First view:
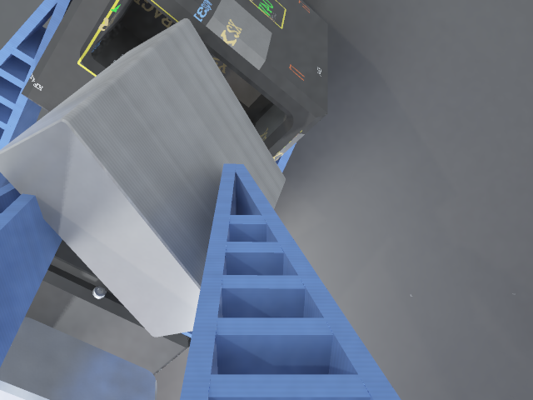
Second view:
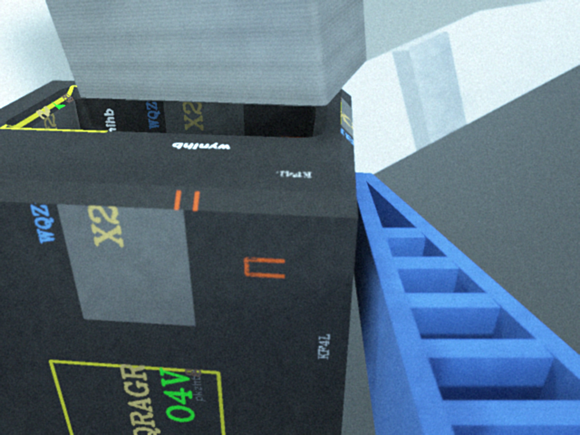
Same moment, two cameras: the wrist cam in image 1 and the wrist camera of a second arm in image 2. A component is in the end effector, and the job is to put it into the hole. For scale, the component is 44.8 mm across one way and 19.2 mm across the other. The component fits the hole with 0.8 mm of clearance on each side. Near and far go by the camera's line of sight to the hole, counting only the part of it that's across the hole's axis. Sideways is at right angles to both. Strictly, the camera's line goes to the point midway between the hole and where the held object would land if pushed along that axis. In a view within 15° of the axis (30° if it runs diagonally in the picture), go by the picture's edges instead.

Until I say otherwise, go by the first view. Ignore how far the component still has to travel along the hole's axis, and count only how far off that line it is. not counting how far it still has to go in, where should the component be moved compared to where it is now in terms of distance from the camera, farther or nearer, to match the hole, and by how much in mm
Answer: nearer, 2.1 mm
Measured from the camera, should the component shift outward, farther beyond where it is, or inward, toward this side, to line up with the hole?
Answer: Inward
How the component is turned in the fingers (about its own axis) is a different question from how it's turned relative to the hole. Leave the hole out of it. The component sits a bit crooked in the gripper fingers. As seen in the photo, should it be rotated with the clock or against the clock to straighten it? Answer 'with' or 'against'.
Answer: with
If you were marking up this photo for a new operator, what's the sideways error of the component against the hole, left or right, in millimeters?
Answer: Right, 7.2 mm
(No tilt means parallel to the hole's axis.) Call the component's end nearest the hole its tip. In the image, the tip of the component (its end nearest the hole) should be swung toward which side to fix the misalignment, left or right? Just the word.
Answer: left
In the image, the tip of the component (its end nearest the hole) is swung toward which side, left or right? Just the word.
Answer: right
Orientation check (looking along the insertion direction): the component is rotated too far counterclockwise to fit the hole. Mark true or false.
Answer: False
